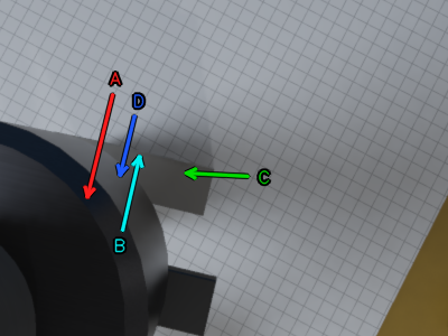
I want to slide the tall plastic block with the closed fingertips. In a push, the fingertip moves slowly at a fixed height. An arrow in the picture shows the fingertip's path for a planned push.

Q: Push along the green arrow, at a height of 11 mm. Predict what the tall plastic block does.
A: It slides along with almost no turn.
